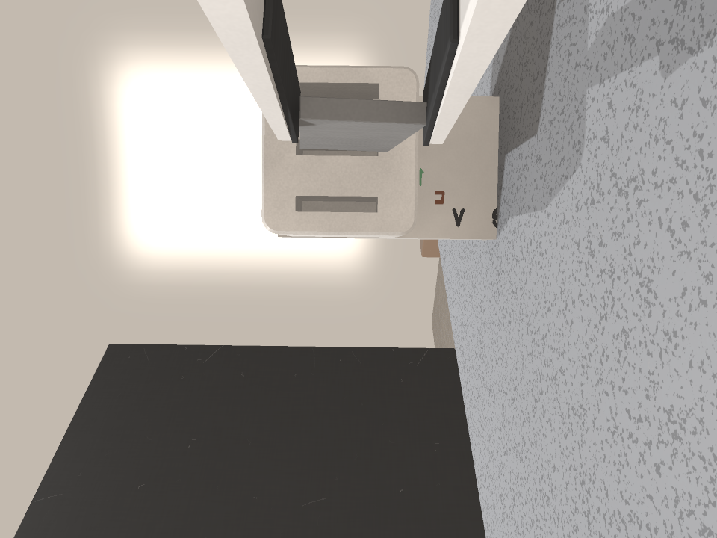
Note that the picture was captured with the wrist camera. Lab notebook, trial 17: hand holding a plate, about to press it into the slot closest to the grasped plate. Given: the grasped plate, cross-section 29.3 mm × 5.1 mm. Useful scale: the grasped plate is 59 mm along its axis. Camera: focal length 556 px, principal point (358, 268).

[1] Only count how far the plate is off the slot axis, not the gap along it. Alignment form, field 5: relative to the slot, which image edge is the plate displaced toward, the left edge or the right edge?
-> Right edge

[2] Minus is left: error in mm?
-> 3.2 mm

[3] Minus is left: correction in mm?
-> -3.2 mm

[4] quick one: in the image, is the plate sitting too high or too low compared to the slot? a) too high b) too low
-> b

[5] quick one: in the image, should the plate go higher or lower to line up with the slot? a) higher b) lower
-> a

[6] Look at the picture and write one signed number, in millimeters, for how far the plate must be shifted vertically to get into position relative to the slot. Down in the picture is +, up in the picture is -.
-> -1.3 mm

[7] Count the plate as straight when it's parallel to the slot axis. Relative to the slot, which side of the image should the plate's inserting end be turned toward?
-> Right

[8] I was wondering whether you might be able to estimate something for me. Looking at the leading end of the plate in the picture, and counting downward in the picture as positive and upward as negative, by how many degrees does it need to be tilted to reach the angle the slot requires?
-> +4°

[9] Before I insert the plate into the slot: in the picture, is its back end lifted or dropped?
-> Dropped
